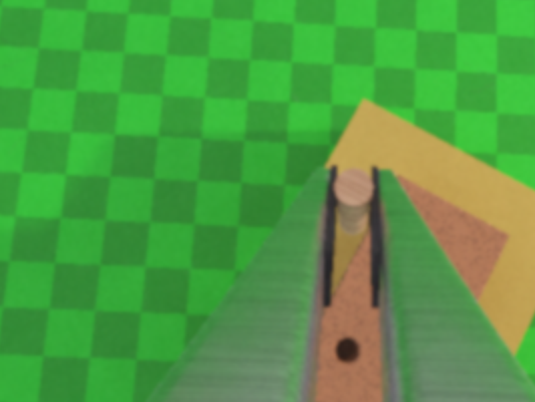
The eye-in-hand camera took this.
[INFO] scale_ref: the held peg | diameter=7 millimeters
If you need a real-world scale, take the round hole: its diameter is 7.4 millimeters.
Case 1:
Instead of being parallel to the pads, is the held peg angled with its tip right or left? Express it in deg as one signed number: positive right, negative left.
0
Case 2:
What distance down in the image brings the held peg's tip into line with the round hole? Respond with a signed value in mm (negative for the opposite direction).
+34
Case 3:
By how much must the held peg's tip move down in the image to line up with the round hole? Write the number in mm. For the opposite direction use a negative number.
+34
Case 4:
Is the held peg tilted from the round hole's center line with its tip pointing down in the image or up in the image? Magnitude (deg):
0°
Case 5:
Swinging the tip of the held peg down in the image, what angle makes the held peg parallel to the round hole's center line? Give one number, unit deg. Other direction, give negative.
0
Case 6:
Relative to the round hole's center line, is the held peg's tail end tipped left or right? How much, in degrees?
Left, 4°
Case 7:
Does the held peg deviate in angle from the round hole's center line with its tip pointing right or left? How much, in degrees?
Right, 4°
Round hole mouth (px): [347, 350]
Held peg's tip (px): [353, 220]
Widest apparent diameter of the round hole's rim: 26 px
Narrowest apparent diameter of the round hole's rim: 25 px
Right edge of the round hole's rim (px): [359, 350]
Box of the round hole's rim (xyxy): [335, 337, 359, 363]
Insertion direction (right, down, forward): [-0.06, 0.22, 0.97]
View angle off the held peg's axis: 7°
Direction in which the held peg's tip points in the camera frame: [0.00, 0.23, 0.97]
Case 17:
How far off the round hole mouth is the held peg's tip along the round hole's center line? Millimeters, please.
Hard to tell from nearly end-on: about 24 to 49 mm. A look from the side would settle it.
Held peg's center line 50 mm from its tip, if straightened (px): [369, 191]
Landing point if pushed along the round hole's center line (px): [344, 235]
